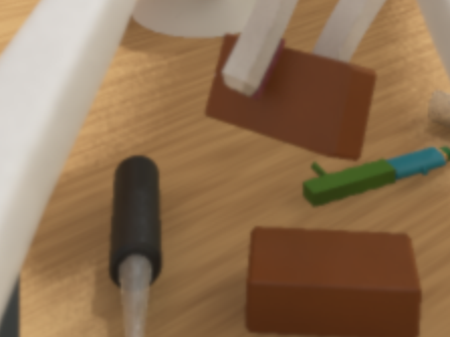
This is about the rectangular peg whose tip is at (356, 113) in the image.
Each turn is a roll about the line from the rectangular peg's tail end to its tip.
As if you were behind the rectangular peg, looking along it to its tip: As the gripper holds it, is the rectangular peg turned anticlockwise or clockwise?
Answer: clockwise

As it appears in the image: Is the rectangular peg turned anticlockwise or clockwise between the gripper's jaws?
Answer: anticlockwise

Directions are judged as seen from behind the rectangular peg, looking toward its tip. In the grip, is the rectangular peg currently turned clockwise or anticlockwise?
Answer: clockwise
